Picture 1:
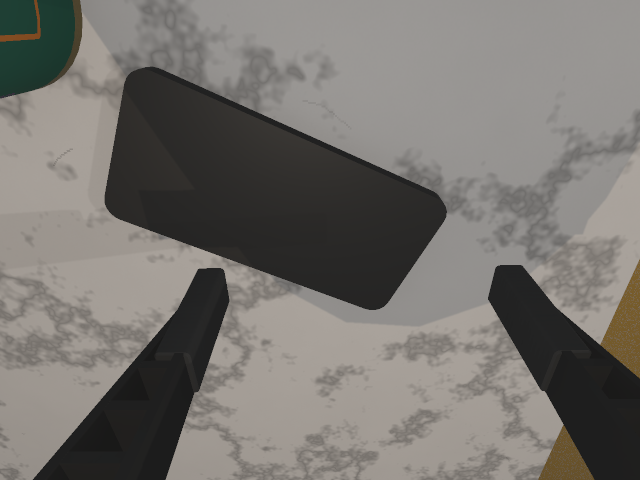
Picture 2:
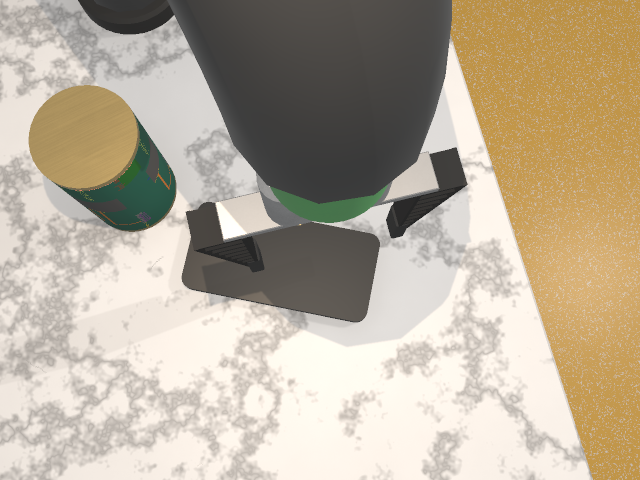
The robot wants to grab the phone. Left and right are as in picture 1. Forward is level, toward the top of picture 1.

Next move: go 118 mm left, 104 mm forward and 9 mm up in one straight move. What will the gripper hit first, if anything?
The can
